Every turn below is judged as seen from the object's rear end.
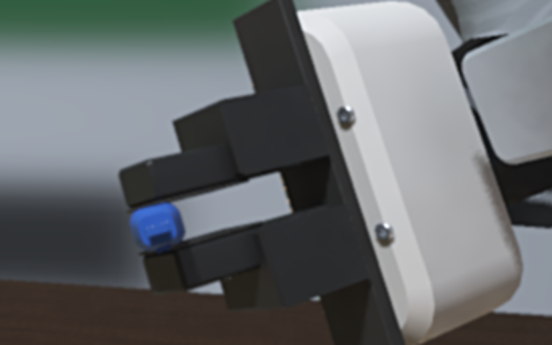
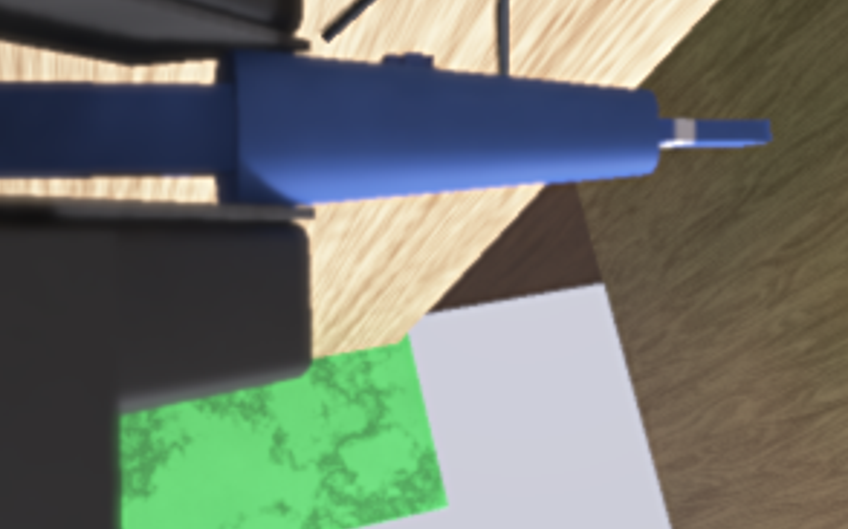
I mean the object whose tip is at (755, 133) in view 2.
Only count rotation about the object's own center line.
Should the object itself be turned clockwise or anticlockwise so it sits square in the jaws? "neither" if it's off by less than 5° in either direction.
neither
